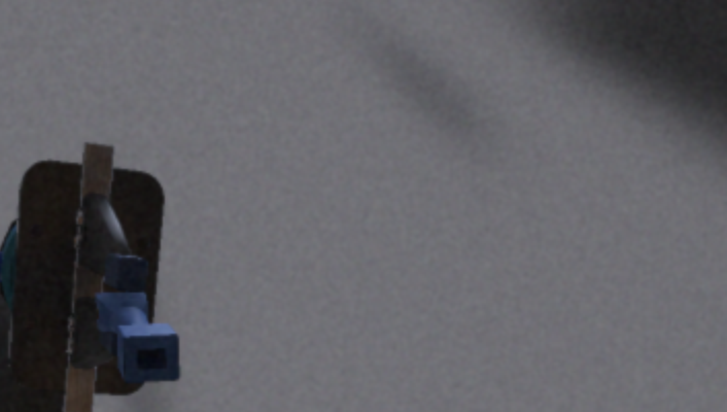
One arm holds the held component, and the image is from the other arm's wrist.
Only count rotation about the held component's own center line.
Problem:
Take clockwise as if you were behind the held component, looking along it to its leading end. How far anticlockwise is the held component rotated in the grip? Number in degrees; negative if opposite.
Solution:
-7.8

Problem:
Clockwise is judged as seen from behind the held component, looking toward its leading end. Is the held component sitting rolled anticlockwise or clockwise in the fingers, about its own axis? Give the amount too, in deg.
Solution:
Clockwise, 7.8°

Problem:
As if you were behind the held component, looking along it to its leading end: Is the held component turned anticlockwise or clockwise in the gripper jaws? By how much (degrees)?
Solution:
Clockwise, 7.8°

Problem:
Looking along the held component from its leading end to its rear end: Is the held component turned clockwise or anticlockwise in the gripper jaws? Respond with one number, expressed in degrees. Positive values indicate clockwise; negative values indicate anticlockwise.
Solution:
-7.8
